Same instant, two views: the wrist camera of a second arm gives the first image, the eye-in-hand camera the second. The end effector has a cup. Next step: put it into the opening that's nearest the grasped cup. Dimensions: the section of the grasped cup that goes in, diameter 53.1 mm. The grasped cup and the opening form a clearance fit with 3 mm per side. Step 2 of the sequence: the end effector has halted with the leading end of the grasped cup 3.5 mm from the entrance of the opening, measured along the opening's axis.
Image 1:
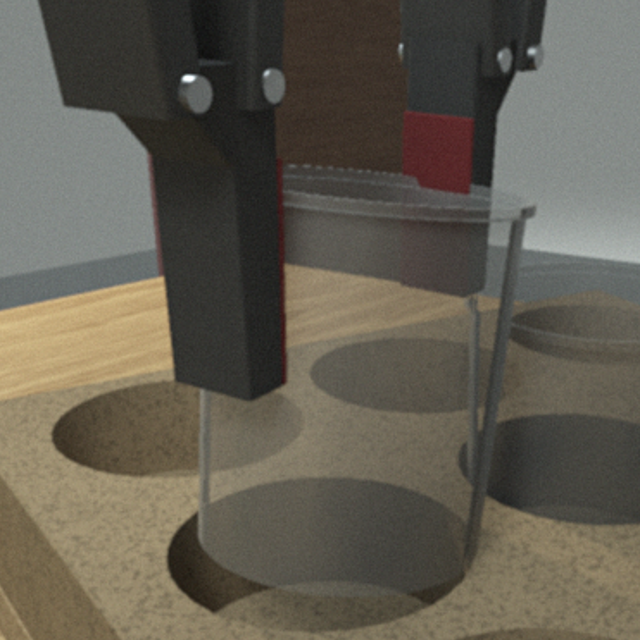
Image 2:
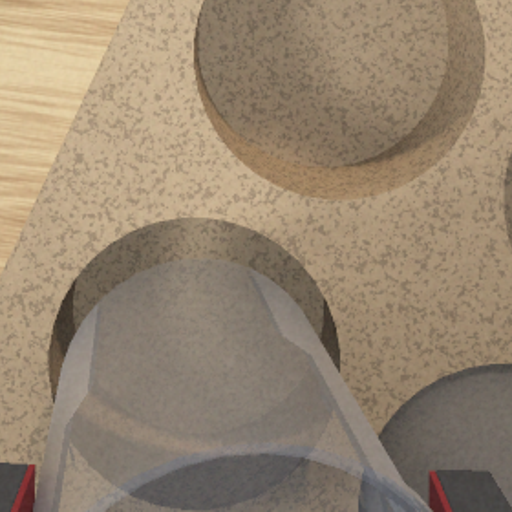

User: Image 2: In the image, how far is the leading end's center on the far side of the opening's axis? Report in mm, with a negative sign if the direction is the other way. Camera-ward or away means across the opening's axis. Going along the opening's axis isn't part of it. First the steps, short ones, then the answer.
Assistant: Image 2: leading end at [194, 392], opening at [194, 363]
Image 1: leading end at [340, 533], opening at [323, 544]
Let g be the gap along the axis, d the offset away from image 2's camera, and s the offset to the right in image 2
s ≈ 0.3 mm
In image 2 it looks 5.1 mm out along the axis: 0.44 g + 0.9 d = 5.1
In image 1 it looks 1.9 mm out along the axis: 0.87 g - 0.32 d + 0.38 s = 1.9
Solving: g = 3.5 mm, d = 4.0 mm
=> 4.0
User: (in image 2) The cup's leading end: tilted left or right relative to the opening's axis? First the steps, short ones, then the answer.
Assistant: Leading end at [194, 392]
30 mm back along its center line: [210, 492]
If it were straight, that would be at [187, 492]
The difference has a component of 23.7 px right
At about 6.24 px/mm, that's 23.7 / 6.24 = 3.8 mm
Its back end leans asin(3.8 / 30) = 7° that way, so its leading end points left
=> Left
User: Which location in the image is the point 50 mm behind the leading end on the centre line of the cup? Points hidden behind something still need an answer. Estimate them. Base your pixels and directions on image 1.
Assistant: [361, 277]
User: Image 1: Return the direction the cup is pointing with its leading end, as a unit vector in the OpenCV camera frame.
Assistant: [-0.11, 0.96, 0.26]
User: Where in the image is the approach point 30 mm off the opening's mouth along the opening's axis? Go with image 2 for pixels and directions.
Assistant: [187, 454]
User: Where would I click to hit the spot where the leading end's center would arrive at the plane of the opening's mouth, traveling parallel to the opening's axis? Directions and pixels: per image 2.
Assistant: [194, 383]
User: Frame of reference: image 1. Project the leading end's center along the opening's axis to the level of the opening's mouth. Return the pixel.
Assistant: [340, 549]
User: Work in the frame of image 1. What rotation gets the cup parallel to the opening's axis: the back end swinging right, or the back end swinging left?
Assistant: Left
